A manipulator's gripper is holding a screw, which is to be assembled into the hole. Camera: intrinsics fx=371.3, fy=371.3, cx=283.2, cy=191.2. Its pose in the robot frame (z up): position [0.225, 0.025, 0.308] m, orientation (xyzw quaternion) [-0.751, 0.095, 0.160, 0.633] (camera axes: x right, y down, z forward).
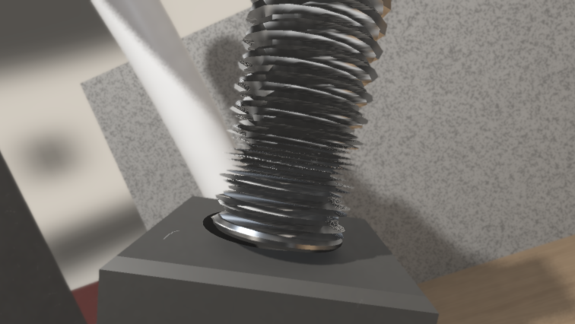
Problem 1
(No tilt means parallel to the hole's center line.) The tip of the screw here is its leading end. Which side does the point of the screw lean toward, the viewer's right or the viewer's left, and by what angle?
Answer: The viewer's left, 3°
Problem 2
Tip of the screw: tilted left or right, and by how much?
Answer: Left by 3°
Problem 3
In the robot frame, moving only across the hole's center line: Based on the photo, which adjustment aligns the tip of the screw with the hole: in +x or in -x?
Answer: -x
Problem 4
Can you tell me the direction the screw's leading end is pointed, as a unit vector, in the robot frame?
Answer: [-0.52, -0.11, -0.85]
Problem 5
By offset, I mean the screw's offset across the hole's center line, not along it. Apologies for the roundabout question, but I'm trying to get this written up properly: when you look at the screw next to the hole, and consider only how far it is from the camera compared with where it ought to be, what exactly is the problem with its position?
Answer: It's too close to the camera
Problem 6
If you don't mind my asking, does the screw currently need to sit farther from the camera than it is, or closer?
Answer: farther
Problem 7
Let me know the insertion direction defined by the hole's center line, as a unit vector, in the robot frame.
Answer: [-0.48, 0.00, -0.87]
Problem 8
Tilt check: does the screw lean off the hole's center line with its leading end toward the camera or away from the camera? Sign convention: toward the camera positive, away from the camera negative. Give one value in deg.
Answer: 6
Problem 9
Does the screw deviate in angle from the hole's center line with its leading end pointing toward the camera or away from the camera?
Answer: toward
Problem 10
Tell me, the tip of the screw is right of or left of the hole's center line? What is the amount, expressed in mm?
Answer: 1.2 mm right
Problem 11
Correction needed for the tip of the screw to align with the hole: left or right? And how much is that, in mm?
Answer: 1.2 mm left
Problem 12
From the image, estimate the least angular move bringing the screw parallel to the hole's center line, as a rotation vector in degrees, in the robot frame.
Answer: [5, -2, -3]
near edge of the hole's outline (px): (264, 248)
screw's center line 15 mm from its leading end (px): (300, 108)
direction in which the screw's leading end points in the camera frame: [-0.18, 0.98, 0.08]
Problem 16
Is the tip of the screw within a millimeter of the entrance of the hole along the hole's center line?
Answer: yes
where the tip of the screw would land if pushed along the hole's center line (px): (275, 242)
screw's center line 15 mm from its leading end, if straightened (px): (294, 106)
